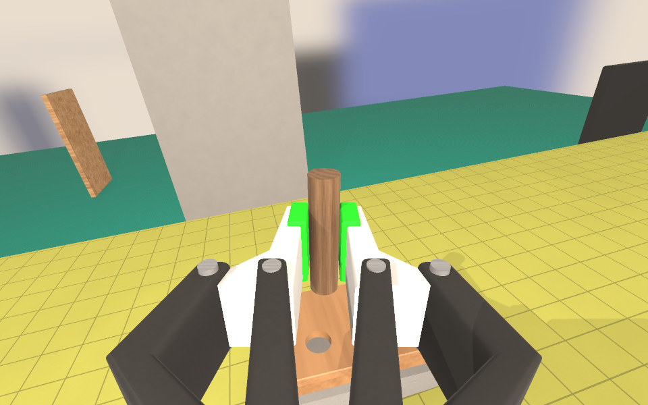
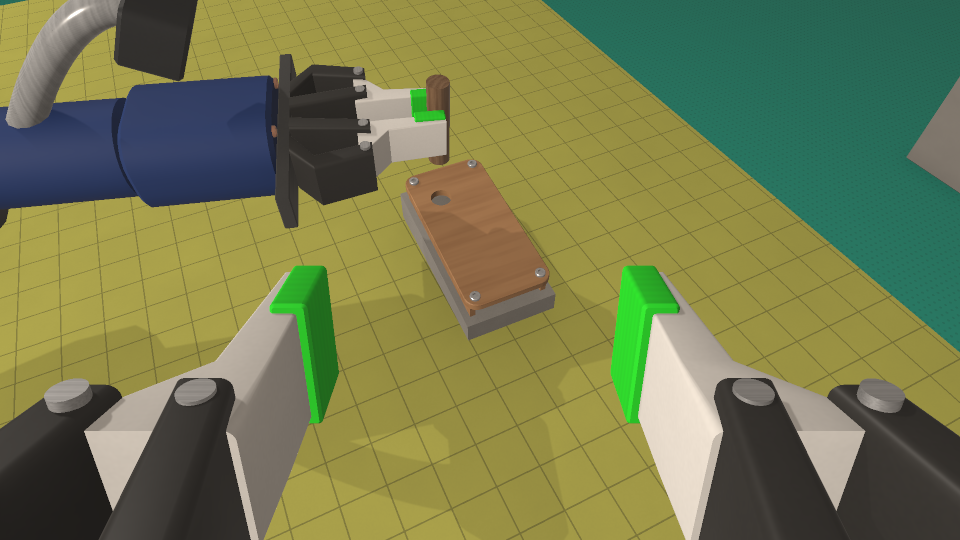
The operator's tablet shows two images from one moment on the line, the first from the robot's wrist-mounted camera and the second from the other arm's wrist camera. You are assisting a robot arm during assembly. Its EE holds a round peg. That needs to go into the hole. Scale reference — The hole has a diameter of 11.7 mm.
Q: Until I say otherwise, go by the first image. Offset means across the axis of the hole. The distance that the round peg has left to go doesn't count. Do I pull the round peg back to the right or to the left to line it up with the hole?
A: left
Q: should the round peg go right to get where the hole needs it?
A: no
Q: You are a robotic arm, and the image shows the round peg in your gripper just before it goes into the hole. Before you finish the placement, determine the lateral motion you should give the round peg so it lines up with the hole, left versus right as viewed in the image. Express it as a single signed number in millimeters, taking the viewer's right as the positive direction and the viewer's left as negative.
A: -2.5 mm
